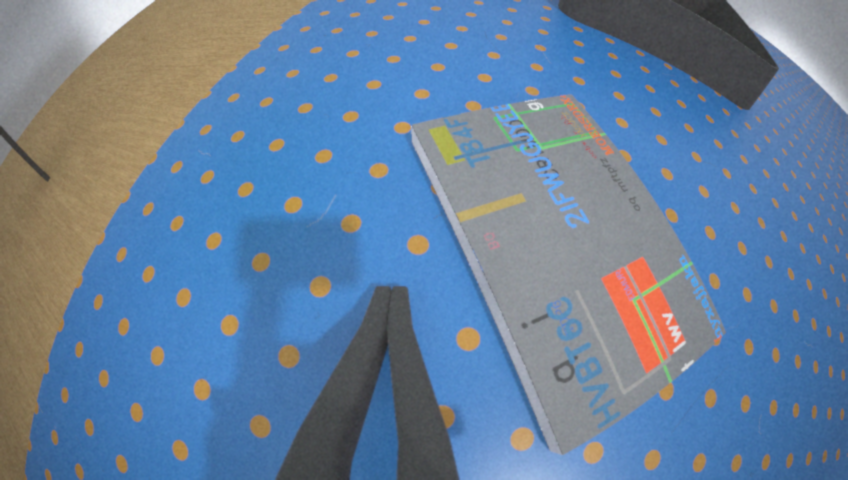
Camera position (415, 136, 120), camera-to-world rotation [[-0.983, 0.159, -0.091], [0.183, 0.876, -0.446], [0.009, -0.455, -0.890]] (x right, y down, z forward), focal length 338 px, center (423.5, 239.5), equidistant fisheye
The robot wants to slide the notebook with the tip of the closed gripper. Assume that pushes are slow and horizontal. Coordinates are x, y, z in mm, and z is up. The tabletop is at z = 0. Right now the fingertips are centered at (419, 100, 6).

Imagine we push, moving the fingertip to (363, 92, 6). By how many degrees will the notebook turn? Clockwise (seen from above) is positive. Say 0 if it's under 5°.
0
